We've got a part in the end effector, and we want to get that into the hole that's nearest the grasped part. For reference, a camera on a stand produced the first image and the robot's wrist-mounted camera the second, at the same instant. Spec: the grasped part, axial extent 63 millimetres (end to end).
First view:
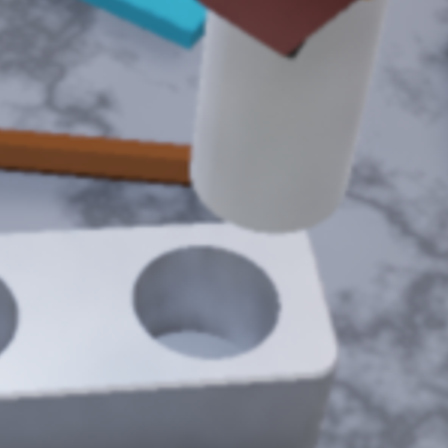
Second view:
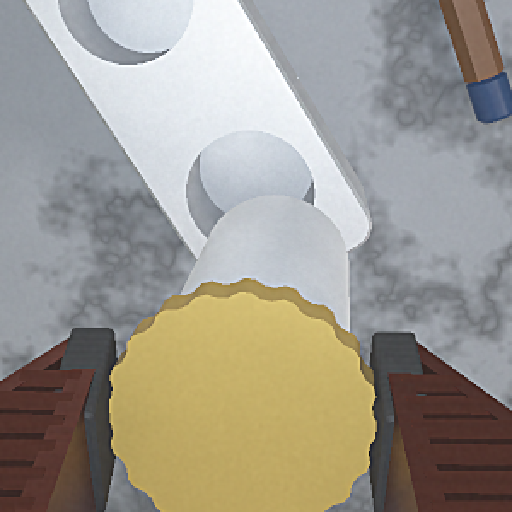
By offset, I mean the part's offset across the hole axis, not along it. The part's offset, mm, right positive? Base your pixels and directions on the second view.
7.7 mm
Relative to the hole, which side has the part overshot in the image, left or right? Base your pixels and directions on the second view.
Right
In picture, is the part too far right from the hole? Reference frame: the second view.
Yes
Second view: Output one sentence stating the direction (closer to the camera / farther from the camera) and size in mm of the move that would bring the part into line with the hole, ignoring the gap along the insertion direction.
Move it 5.2 mm closer to the camera.
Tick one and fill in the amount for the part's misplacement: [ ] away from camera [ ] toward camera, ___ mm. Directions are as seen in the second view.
Away from camera, 5.2 mm
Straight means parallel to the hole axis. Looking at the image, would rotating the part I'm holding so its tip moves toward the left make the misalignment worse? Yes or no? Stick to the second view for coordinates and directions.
No
